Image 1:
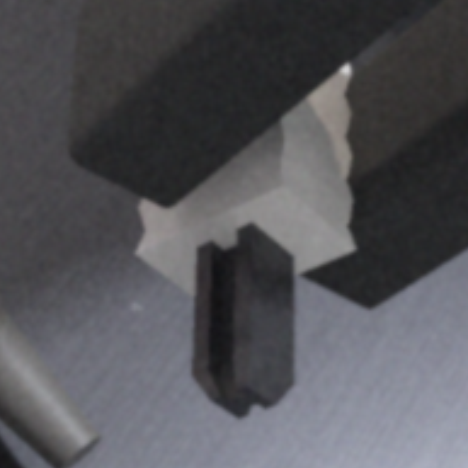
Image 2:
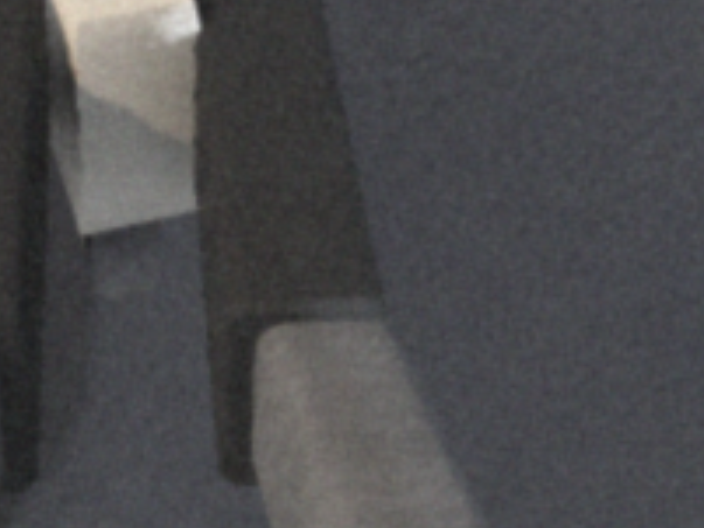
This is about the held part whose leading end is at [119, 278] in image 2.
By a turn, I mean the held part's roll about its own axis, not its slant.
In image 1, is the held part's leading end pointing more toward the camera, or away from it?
toward
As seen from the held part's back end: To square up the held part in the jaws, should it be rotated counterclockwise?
no
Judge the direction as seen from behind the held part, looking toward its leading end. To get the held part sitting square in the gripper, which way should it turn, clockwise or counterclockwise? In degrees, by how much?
14° clockwise
